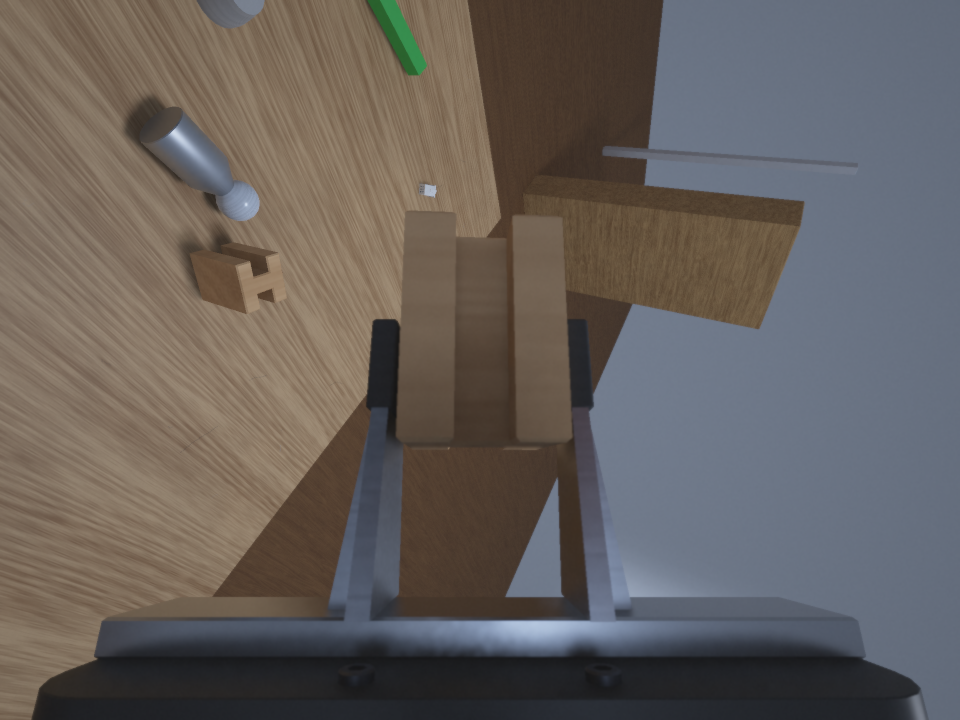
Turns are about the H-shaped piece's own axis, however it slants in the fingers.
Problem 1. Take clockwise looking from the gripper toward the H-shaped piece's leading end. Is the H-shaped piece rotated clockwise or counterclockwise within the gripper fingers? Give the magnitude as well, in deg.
Clockwise, 4 degrees
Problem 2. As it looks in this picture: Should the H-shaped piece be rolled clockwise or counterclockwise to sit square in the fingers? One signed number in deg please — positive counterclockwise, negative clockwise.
4
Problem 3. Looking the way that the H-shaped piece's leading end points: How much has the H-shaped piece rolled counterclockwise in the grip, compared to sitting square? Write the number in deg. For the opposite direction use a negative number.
-4
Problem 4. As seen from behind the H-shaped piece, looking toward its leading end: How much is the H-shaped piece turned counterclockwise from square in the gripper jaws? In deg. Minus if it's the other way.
-4
